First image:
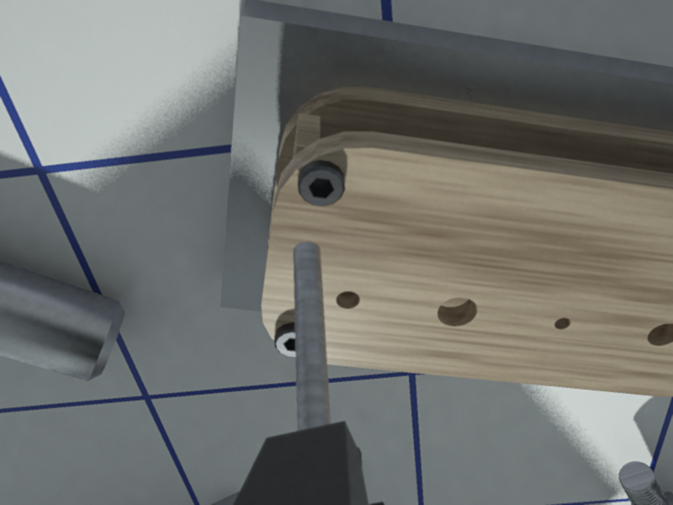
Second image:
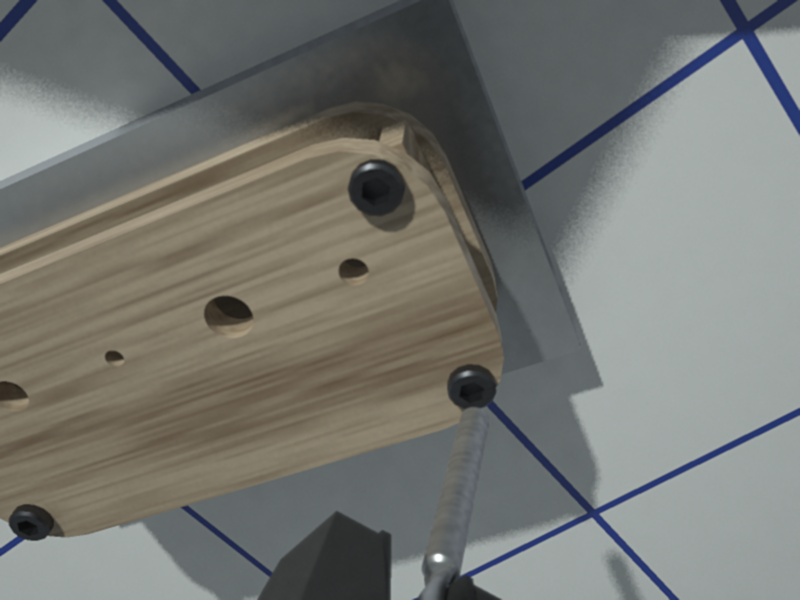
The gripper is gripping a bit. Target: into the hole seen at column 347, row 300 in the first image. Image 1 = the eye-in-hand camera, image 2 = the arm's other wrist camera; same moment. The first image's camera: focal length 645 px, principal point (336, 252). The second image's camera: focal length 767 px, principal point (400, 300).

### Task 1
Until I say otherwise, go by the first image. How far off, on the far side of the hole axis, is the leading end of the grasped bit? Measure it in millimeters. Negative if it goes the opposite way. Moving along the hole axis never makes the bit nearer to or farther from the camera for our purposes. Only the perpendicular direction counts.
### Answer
-18
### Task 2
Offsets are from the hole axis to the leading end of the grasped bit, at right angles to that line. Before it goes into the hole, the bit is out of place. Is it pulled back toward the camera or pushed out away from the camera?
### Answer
Pulled back
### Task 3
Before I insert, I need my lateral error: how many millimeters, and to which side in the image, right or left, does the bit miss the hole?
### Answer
5 mm, left
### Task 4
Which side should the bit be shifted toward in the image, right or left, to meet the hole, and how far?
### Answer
Right, 5 mm
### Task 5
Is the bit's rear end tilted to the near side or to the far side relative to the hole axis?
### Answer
far side
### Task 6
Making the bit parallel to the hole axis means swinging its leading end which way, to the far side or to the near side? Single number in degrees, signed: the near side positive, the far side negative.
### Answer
-12
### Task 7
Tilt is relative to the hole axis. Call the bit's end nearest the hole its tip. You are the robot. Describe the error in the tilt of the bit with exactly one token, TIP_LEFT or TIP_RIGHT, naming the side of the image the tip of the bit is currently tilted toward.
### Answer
TIP_LEFT
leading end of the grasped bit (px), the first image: (306, 248)
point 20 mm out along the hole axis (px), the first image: (353, 412)
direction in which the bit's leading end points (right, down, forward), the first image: [-0.06, -0.77, 0.64]
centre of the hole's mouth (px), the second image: (353, 271)
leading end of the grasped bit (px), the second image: (475, 418)
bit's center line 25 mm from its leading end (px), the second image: (438, 579)
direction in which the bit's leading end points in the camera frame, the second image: [0.20, -0.37, 0.91]
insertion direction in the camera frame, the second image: [0.06, -0.51, 0.86]
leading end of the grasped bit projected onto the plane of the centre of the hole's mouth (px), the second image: (472, 362)
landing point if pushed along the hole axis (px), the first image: (308, 198)
